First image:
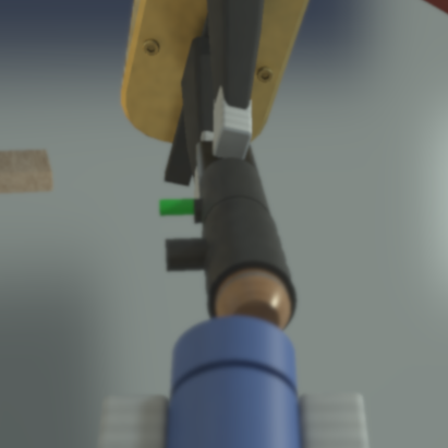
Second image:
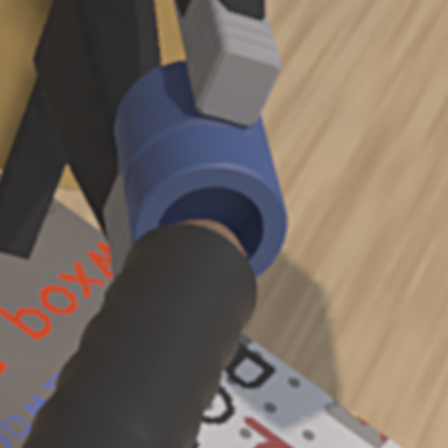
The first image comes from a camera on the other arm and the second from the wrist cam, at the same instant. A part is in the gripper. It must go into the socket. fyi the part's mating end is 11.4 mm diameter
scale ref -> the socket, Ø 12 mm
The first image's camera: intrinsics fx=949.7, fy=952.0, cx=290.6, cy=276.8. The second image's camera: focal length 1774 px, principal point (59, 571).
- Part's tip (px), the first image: (255, 321)
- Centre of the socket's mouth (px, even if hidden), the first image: (233, 356)
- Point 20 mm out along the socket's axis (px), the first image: (233, 258)
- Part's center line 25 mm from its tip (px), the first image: (244, 260)
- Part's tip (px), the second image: (206, 251)
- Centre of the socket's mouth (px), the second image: (210, 233)
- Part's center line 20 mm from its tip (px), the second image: (154, 354)
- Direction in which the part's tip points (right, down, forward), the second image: [0.31, -0.62, 0.72]
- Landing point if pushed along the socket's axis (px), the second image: (196, 201)
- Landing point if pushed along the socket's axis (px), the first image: (256, 369)
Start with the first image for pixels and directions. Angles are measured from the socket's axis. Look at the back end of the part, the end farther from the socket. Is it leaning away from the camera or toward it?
Away
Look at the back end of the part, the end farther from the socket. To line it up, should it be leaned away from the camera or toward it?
Toward it
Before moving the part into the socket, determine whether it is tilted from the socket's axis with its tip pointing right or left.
Right
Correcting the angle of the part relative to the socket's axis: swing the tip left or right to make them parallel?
Left
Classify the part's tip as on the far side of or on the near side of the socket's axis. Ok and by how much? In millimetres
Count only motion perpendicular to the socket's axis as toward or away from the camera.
Far side, 3 mm
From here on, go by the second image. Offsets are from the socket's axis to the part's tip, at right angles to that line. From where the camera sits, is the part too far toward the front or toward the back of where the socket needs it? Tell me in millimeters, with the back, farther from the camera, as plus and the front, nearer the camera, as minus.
-4 mm
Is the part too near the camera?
Yes
